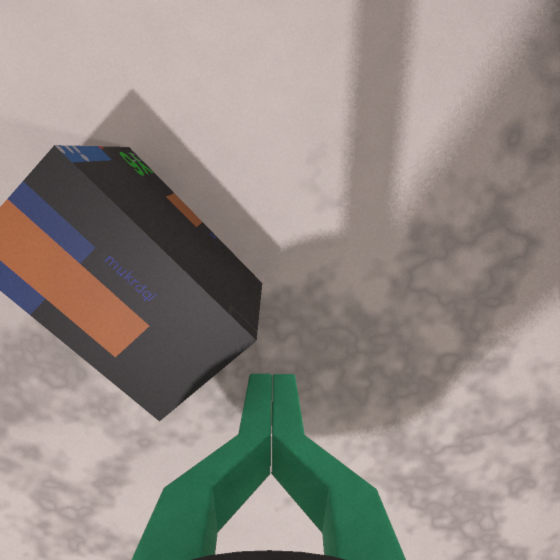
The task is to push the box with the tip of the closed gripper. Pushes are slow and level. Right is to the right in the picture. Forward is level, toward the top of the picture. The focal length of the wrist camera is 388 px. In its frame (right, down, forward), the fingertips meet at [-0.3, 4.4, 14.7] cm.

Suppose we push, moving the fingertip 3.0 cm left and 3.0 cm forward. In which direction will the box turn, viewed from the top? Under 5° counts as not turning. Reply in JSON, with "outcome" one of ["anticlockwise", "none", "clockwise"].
{"outcome": "none"}

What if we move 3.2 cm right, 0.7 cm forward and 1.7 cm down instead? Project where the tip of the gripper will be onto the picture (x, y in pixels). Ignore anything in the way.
[350, 356]

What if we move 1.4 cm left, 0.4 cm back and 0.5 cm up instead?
[235, 413]

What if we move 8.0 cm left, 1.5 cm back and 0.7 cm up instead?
[57, 441]
